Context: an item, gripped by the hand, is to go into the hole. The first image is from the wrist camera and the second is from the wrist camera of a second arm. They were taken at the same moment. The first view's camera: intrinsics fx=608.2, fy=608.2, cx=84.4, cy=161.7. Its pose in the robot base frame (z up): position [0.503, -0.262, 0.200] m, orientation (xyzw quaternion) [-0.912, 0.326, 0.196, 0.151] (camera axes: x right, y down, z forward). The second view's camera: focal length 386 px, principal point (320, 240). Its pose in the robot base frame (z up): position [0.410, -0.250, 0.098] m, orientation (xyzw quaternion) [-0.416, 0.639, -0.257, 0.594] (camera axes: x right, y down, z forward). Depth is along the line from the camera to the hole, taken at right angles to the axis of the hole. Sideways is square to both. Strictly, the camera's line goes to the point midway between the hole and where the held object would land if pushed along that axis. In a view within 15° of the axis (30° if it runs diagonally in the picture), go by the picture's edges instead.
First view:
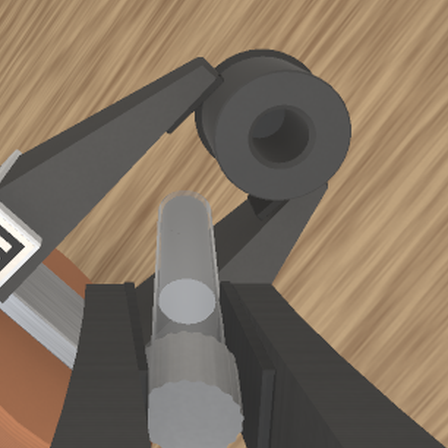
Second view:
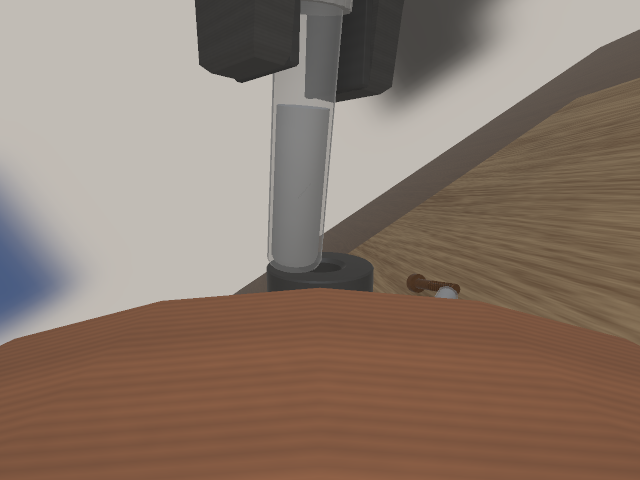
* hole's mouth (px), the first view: (281, 137)
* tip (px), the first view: (184, 210)
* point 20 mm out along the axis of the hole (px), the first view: (308, 166)
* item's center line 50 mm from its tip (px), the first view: (189, 417)
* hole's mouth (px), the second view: (320, 264)
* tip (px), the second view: (294, 262)
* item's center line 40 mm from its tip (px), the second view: (308, 22)
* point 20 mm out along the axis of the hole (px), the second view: (320, 184)
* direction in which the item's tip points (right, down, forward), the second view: [-0.08, 0.93, 0.37]
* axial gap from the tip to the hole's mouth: 7 mm
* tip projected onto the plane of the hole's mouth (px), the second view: (294, 297)
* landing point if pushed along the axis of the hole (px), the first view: (182, 198)
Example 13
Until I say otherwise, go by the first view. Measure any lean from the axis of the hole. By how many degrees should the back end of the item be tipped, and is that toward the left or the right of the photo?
7°, toward the right.
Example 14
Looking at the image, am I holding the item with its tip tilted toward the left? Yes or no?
No
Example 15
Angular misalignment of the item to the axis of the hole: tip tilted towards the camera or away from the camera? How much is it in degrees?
towards, 7 deg
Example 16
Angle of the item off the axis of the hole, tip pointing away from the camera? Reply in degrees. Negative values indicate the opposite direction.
-7
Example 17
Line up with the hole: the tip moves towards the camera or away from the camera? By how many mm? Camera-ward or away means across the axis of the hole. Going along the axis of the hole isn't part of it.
towards, 3 mm
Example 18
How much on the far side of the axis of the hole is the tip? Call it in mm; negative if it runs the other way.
3
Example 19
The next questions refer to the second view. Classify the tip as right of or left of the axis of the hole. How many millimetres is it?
left, 6 mm
